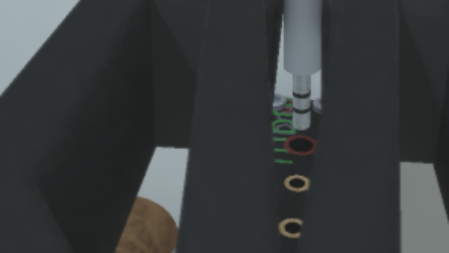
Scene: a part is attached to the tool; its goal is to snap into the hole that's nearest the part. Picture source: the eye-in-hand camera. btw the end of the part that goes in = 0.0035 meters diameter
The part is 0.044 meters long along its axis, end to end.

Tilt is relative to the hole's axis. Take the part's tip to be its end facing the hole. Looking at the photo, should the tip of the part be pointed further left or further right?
It should be pointed further left.
